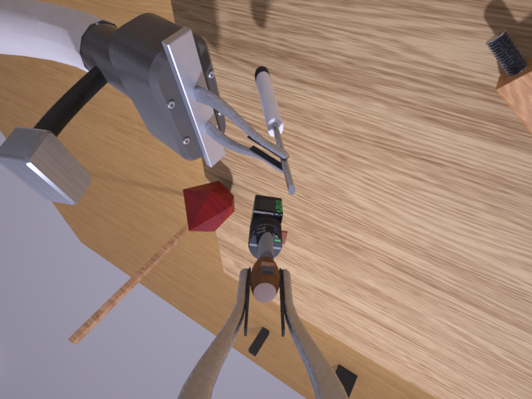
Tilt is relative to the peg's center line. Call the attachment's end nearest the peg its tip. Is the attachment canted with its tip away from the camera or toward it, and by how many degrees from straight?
Tip away from the camera, 32°
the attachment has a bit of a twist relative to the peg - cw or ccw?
cw
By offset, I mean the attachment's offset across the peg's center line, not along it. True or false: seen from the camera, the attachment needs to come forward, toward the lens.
False
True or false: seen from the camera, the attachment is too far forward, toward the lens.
True
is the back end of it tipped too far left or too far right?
left
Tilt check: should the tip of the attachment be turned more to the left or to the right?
left
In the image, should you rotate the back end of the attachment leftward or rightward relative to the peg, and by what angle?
Rightward, 4°
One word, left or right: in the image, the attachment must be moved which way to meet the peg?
right
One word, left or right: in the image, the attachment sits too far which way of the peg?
left
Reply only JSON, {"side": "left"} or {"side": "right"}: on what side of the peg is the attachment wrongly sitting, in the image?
{"side": "left"}
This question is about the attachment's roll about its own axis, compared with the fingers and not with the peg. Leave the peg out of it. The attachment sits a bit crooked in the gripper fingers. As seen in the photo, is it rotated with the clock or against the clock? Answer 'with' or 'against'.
with
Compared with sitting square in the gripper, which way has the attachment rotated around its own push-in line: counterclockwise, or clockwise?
It has rotated clockwise, by 8 degrees.
